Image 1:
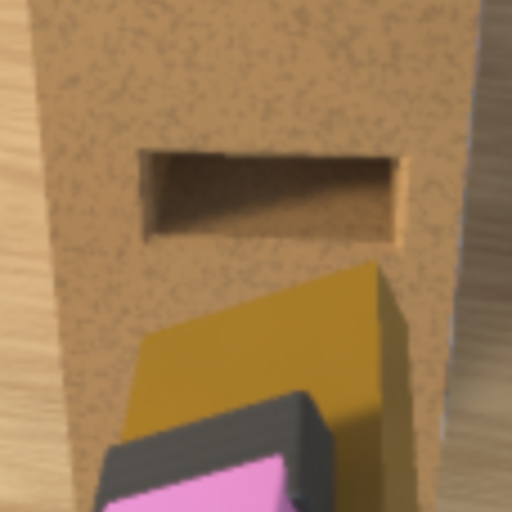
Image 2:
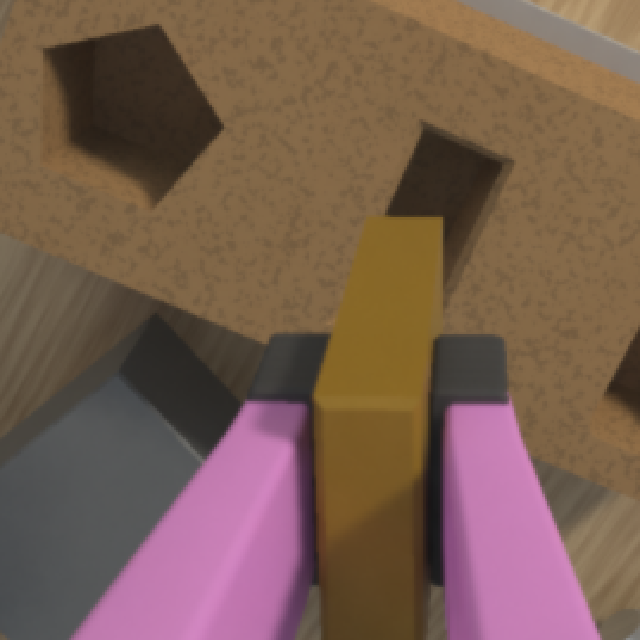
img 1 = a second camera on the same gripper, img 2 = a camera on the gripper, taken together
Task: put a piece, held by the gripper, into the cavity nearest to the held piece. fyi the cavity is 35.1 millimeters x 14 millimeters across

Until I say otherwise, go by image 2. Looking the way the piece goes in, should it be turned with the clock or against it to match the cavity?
With it

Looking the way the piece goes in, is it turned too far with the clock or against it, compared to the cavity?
Against it

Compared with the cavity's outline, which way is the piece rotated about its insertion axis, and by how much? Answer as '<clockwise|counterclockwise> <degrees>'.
counterclockwise 24.1

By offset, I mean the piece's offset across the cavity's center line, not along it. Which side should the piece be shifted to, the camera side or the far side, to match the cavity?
The camera side, 1.6 mm.
